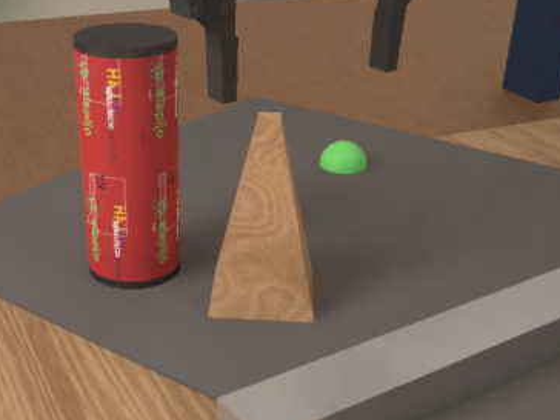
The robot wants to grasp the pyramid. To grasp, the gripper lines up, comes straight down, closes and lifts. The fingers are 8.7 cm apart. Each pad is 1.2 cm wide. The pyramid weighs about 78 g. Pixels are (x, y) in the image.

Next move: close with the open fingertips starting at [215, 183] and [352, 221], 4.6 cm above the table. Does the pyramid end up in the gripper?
No
